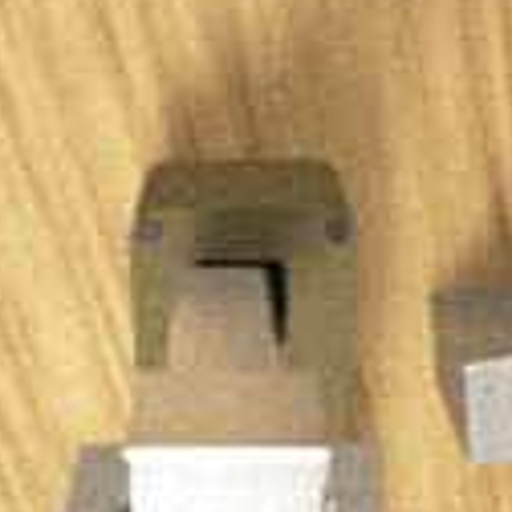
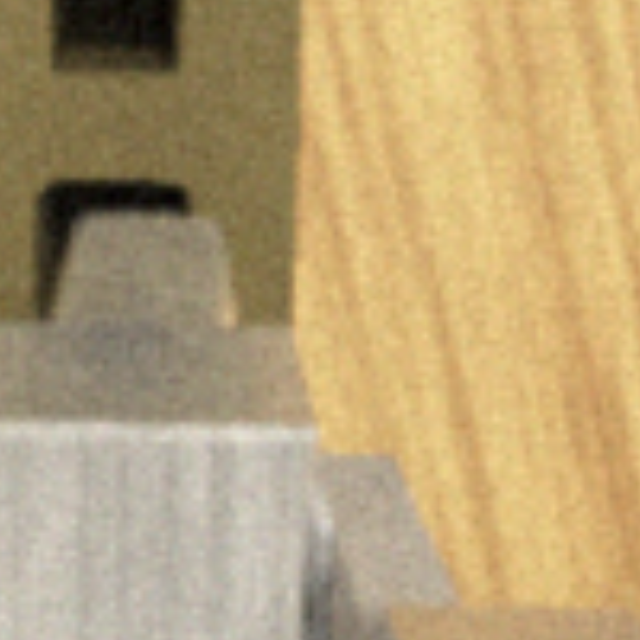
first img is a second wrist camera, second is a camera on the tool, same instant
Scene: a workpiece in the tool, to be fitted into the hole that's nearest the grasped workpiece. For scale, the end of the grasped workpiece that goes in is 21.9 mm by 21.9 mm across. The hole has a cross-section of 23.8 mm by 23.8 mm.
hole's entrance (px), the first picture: (240, 304)
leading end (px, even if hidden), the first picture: (220, 310)
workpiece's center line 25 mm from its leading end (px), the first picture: (221, 347)
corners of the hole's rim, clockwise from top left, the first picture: (192, 259), (288, 258), (286, 348), (194, 348)
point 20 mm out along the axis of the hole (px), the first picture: (241, 334)
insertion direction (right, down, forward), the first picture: [0.00, -0.50, 0.86]
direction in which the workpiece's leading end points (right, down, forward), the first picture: [-0.01, -0.48, 0.88]
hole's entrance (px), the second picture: (114, 257)
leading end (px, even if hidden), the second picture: (146, 287)
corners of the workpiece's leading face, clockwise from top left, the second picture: (78, 218), (217, 221), (214, 355), (77, 352)
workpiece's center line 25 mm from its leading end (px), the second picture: (144, 333)
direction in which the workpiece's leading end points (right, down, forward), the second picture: [0.02, -0.25, 0.97]
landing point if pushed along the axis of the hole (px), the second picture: (146, 273)
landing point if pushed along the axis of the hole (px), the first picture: (221, 296)
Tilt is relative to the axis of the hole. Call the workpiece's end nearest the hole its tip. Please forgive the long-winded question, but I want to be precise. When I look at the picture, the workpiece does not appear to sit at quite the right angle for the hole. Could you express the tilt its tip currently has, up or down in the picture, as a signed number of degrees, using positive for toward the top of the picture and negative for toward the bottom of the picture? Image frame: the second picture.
+1.6°
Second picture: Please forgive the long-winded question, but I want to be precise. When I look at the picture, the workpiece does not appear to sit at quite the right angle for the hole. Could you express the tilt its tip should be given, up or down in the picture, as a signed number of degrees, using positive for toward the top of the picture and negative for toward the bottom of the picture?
-1.6°
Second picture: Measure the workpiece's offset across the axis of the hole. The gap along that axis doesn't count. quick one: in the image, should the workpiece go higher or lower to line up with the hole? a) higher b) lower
a
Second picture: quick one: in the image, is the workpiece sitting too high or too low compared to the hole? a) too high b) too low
b
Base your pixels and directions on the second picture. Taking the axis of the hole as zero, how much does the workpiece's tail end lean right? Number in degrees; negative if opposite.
-0.8
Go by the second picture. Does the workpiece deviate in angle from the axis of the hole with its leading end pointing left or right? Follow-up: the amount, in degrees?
0.8 deg right
